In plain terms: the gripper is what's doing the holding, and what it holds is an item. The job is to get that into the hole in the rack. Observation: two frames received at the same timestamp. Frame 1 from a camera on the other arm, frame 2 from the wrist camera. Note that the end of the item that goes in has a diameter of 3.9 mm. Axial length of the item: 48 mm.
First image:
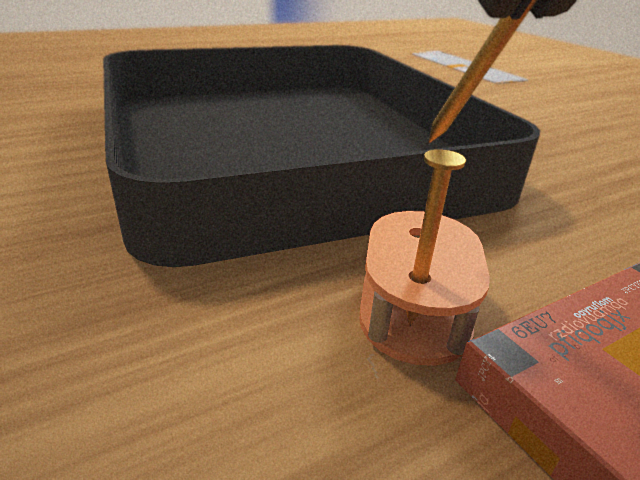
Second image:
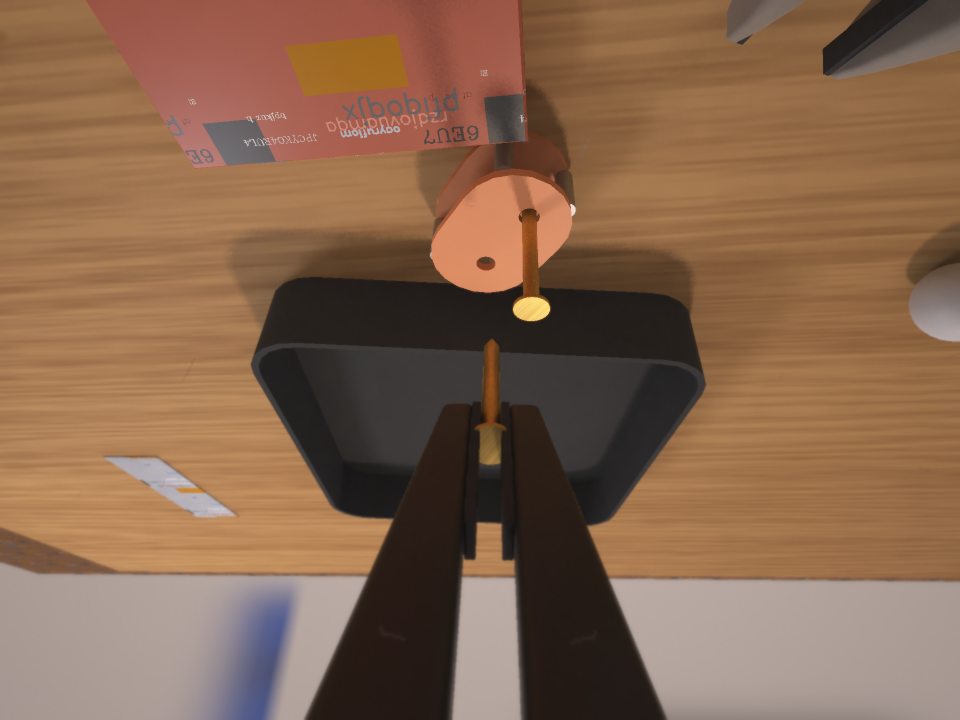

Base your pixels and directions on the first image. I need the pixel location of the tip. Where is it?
(429, 141)
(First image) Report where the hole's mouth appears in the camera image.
(418, 232)
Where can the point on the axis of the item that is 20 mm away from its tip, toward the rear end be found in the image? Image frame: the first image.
(470, 81)
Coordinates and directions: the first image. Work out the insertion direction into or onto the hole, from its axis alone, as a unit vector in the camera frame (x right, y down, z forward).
[-0.05, 0.84, 0.55]
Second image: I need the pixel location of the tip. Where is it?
(491, 339)
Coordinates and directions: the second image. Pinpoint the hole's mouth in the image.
(485, 263)
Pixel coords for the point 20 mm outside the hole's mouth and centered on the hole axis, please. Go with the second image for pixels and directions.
(483, 317)
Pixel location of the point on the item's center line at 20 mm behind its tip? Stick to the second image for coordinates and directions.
(491, 374)
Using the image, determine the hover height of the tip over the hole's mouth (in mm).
27.6
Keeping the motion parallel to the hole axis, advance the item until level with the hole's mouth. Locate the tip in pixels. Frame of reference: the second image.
(493, 263)
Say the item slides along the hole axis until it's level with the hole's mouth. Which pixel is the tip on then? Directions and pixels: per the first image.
(412, 234)
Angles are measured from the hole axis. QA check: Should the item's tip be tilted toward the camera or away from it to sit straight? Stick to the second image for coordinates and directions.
The tip should be tilted 30° toward the camera.
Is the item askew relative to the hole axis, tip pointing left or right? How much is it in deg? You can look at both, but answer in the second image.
0°
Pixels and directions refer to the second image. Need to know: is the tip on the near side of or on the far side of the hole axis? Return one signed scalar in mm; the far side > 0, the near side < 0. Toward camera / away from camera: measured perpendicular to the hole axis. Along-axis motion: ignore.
-0.1
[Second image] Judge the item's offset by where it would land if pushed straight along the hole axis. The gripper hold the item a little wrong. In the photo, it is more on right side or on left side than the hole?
Right side
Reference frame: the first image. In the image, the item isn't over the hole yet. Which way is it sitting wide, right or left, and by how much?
Left, 1.7 mm
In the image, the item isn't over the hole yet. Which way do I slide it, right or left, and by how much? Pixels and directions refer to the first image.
Right, 1.7 mm
